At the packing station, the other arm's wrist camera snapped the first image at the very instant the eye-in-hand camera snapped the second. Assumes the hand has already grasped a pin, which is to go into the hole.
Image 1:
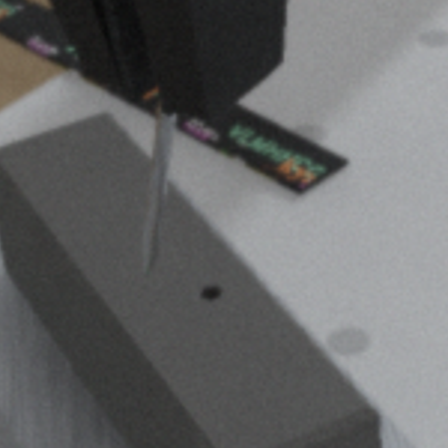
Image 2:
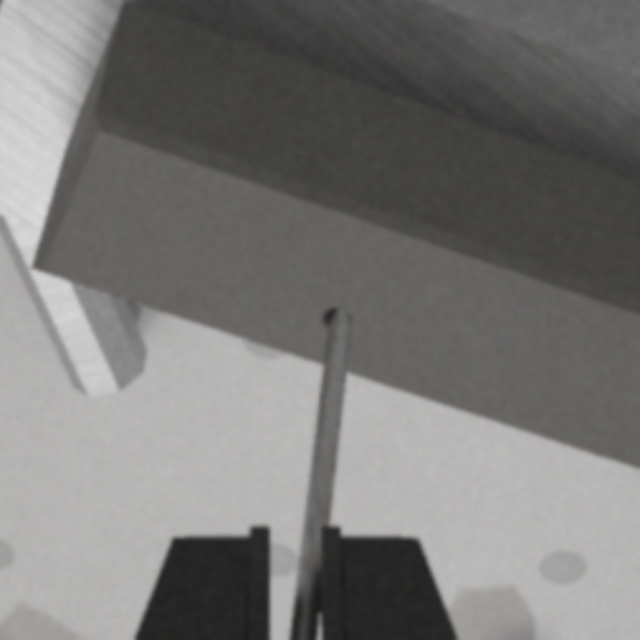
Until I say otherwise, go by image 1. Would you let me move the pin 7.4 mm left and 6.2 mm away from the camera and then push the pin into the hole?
No. That move goes the wrong way. Swing the pin's back end 12.3° left and 4.7° toward the camera, pivoting on its tip. Shift the pin 7.4 mm right and 6.2 mm away from the camera. Then push it straight in.
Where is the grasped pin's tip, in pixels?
(147, 275)
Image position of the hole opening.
(210, 292)
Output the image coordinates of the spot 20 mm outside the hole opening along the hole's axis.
(196, 161)
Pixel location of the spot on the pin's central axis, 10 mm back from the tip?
(155, 203)
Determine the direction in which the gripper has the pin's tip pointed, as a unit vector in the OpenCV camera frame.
[-0.15, 0.86, 0.49]
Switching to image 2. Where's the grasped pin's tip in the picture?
(342, 302)
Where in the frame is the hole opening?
(337, 319)
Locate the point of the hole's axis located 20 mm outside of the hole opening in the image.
(334, 477)
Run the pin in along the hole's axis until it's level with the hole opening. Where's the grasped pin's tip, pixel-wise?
(343, 239)
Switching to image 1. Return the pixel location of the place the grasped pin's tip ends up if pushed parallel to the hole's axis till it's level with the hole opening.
(154, 331)
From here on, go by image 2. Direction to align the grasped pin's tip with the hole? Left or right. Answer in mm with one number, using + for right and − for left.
-0.5
